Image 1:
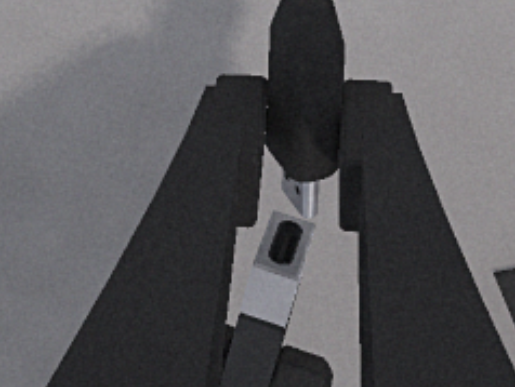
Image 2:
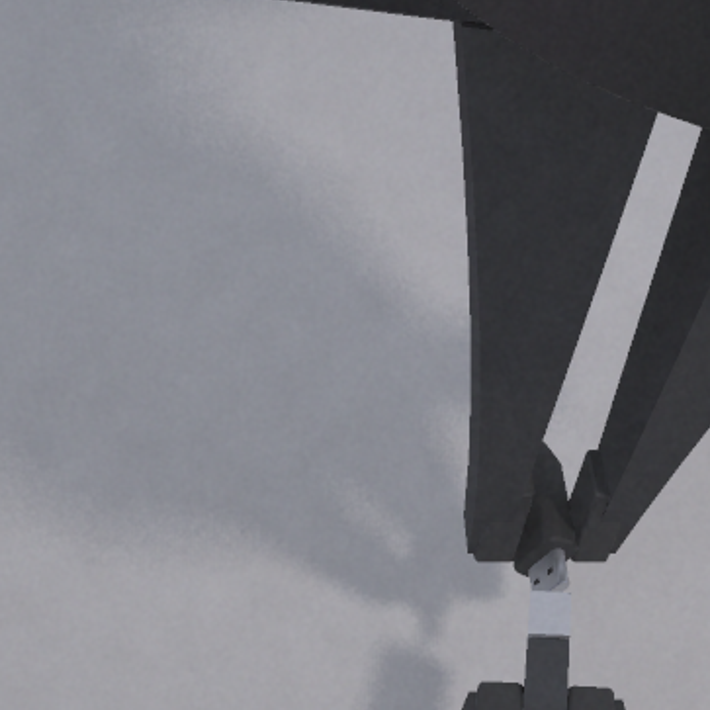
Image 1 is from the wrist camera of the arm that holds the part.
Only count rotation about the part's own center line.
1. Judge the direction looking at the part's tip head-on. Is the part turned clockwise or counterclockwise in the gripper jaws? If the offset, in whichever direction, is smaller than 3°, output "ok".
clockwise
